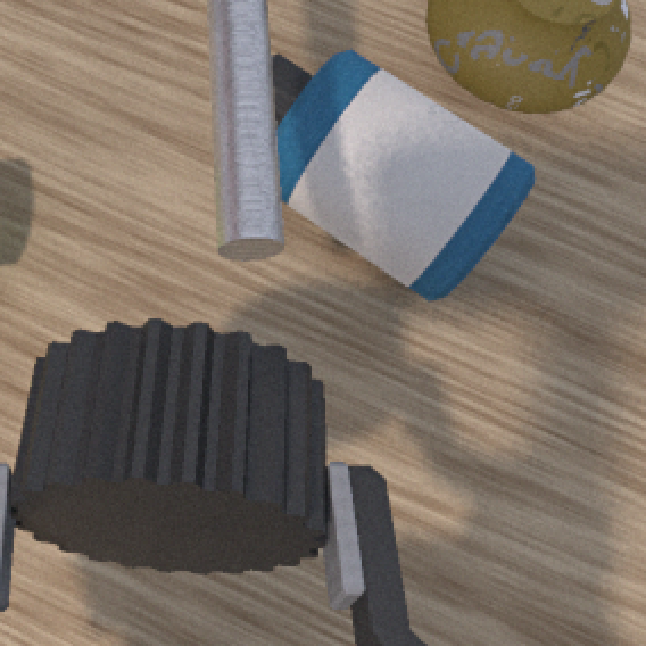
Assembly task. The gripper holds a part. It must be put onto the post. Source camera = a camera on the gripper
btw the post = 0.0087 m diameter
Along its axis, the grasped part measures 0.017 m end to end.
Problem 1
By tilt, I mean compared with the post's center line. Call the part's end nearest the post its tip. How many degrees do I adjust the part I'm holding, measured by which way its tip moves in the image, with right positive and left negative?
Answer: -6°
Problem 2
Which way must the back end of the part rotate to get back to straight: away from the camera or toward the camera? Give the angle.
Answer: Away from the camera, 15°
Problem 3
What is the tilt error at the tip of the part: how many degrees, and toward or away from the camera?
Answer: 15° away from the camera
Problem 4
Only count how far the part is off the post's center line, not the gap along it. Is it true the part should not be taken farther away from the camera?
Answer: No
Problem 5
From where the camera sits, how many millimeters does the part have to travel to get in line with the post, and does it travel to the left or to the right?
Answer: 10 mm, to the right
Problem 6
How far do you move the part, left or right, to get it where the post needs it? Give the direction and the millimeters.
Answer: 10 mm right
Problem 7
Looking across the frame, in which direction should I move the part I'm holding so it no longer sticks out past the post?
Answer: To the right.
